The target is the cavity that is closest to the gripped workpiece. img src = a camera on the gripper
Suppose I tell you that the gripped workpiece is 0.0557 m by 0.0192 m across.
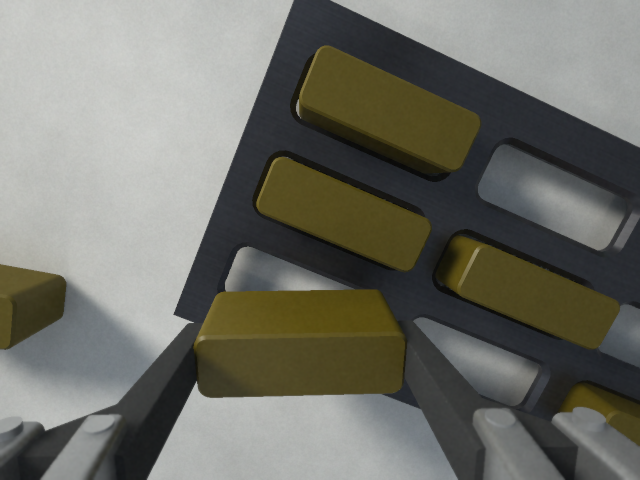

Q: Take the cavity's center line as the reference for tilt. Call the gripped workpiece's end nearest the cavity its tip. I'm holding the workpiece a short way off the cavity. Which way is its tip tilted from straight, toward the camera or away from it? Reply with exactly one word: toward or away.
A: toward

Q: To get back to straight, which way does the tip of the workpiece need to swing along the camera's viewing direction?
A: Away from the camera

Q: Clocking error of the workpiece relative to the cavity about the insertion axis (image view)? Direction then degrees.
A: CCW 23.2 deg

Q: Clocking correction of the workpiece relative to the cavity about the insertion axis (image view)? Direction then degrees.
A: CW 23.2 deg

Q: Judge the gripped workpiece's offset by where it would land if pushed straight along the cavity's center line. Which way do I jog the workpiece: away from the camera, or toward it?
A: toward

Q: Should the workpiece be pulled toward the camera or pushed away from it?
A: pulled

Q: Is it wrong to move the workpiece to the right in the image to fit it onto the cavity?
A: No

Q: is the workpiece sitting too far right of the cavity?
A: no
